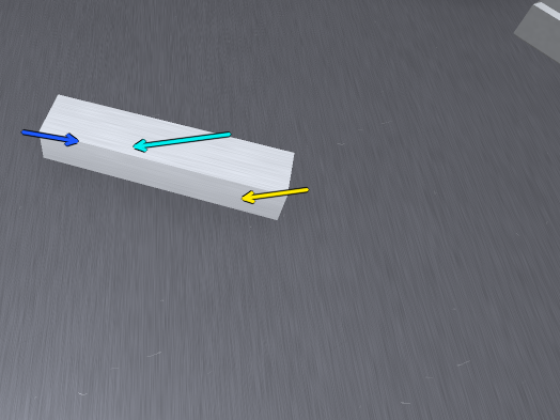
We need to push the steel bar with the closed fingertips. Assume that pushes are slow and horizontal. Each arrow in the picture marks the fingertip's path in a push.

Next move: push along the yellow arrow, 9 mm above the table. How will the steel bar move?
It slides, and turns clockwise by about 10° (seen from above).
